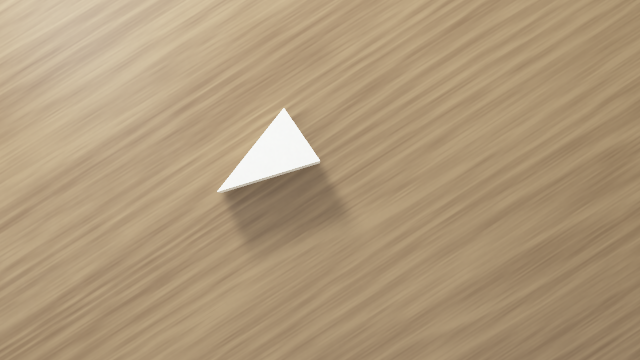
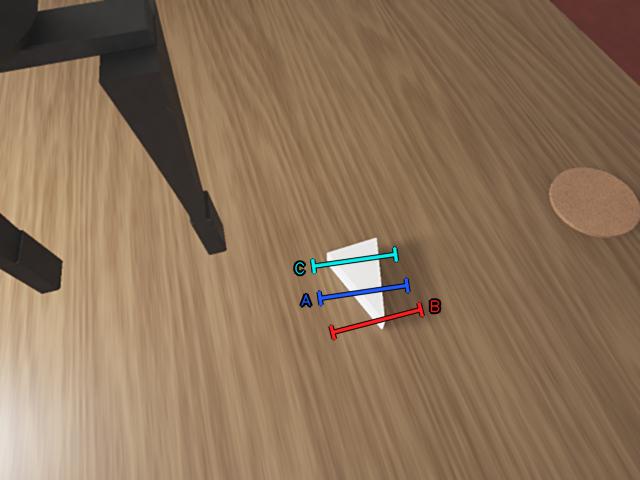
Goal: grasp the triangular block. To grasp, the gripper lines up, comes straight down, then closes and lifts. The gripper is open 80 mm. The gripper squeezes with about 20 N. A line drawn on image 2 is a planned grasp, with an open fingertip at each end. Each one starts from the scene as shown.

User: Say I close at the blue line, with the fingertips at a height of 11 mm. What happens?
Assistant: It's held firmly, and lifts cleanly.

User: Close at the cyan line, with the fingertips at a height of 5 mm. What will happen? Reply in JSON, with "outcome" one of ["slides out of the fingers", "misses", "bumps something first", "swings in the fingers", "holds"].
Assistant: {"outcome": "holds"}
